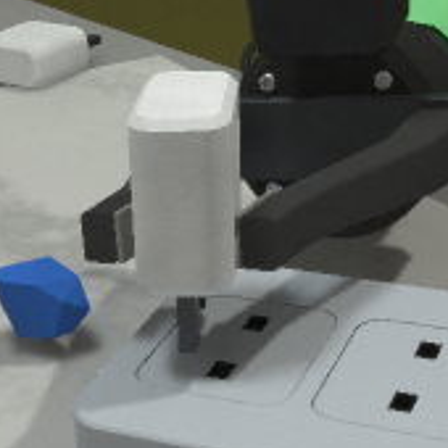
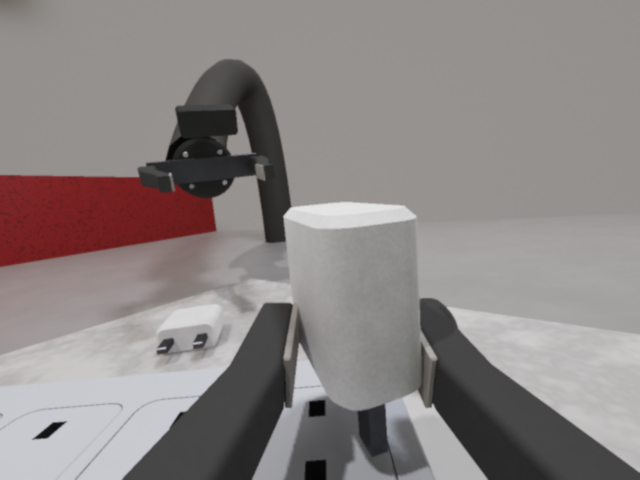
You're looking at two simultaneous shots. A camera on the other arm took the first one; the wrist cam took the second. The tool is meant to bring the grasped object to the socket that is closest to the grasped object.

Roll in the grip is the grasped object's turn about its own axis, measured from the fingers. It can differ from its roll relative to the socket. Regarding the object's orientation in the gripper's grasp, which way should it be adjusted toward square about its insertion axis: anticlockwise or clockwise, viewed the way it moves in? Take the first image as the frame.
Clockwise
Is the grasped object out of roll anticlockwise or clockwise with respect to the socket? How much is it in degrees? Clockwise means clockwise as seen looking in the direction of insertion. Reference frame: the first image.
Anticlockwise, 18 deg
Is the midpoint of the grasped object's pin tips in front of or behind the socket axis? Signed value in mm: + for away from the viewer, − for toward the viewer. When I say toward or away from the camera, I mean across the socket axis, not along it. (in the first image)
2.4
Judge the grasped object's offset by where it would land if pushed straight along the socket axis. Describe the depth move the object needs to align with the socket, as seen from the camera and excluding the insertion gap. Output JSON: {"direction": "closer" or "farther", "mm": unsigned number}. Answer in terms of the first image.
{"direction": "closer", "mm": 2.4}
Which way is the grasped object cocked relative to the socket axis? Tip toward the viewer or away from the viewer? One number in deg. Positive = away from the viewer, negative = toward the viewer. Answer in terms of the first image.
-3
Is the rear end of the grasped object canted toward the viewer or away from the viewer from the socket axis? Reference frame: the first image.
Away
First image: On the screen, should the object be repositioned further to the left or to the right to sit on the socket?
It should be repositioned further to the right.
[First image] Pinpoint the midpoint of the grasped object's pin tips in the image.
x=193, y=325
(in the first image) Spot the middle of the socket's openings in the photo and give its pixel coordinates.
x=239, y=345
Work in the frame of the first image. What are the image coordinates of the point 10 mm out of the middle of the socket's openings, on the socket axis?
x=238, y=306
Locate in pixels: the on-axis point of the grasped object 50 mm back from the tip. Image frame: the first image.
x=185, y=109
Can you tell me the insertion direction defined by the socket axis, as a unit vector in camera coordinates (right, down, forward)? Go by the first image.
[0.06, 0.90, 0.44]
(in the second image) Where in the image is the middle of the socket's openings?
x=316, y=436
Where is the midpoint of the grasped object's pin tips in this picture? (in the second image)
x=353, y=413
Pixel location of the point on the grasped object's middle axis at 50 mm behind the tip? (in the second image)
x=339, y=222
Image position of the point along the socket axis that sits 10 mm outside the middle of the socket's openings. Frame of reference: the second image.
x=312, y=400
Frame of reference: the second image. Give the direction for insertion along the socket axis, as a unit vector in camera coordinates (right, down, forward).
[0.09, 0.99, 0.12]
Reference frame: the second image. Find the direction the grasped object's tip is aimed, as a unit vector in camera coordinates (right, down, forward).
[0.09, 0.98, 0.17]
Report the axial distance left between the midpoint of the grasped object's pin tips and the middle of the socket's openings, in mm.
4.4 mm
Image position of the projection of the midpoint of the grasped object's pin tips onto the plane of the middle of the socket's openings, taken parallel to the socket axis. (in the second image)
x=355, y=428
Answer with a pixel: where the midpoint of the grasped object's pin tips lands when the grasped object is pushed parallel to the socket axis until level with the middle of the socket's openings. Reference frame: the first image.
x=194, y=342
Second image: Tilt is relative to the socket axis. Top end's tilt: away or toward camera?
toward
